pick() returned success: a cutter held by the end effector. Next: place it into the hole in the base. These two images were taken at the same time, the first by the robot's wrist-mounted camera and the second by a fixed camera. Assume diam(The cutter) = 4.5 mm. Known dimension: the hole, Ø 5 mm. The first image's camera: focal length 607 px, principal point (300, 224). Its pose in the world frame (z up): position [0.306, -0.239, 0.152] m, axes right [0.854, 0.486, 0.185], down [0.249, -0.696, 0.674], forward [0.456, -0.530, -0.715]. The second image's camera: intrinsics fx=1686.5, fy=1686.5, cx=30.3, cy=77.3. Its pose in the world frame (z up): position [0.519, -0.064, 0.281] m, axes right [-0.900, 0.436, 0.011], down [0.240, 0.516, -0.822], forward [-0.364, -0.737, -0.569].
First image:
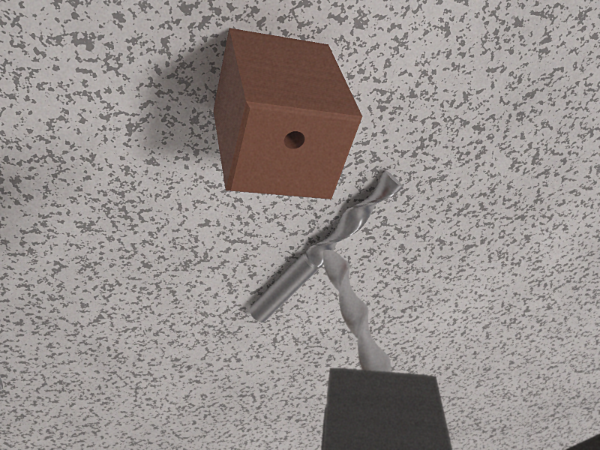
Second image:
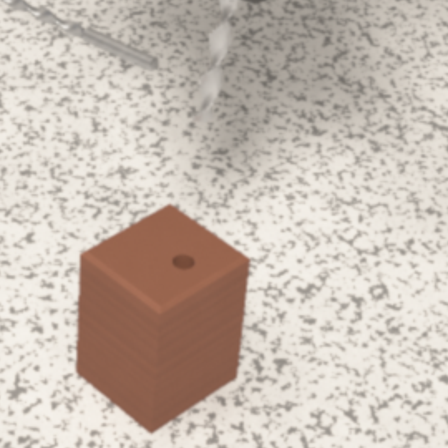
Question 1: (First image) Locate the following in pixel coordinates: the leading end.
(332, 255)
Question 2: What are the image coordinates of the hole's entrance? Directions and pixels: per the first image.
(294, 140)
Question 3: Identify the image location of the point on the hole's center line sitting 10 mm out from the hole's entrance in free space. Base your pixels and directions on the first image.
(302, 166)
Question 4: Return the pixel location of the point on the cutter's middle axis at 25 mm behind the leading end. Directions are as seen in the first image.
(373, 357)
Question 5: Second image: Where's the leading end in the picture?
(202, 118)
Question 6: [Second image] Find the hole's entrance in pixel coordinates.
(183, 261)
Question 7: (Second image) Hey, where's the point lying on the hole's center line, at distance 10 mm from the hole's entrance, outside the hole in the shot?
(186, 226)
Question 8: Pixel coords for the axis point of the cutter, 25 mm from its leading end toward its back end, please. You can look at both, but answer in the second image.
(223, 22)
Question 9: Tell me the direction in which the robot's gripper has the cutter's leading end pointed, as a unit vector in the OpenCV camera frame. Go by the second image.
[-0.10, 0.77, 0.63]
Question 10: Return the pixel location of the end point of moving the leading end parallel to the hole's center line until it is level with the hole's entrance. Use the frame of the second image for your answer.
(190, 264)
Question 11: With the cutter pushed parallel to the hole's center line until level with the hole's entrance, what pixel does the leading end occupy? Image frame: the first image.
(294, 134)
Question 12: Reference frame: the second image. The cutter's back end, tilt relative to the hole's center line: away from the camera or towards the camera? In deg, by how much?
Towards, 4 degrees
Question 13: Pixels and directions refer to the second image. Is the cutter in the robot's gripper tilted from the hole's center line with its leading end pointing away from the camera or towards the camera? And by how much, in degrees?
Away, 4 degrees
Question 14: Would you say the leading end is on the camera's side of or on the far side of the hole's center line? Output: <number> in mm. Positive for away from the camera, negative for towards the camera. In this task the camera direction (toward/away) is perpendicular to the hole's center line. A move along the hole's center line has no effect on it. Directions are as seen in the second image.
-0.8
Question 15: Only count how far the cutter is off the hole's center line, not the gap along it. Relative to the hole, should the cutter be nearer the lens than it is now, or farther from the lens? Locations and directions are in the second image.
Farther
